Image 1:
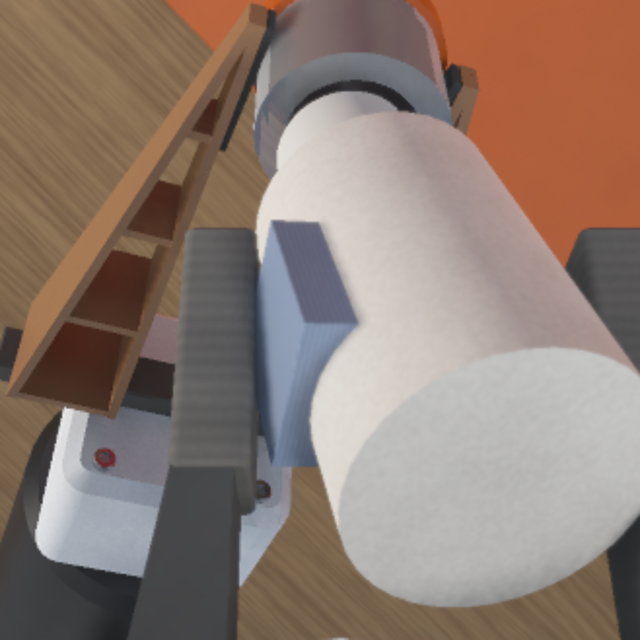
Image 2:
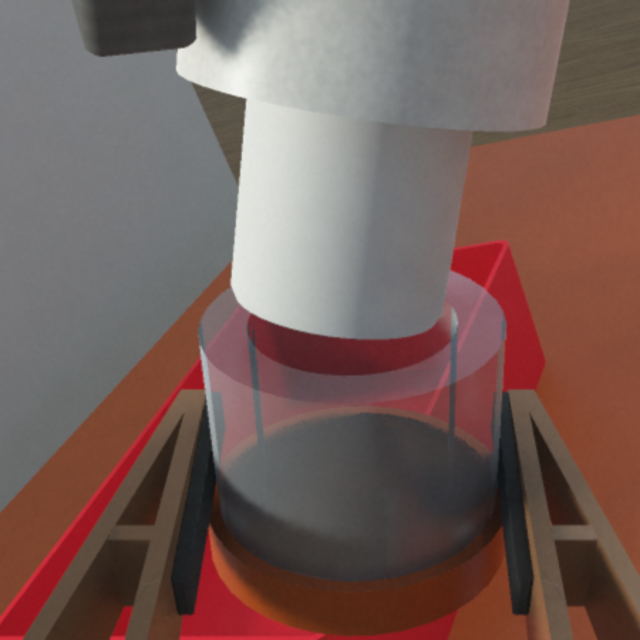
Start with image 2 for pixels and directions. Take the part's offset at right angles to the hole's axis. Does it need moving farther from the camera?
Yes.
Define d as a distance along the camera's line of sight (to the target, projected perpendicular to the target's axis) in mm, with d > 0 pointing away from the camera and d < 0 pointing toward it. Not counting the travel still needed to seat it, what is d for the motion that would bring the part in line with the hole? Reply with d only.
1
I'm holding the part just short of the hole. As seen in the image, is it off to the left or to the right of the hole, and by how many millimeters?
To the left, 1 mm
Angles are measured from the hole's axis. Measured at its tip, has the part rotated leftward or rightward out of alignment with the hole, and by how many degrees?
Leftward, 9°
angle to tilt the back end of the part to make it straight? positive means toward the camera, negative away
+10°
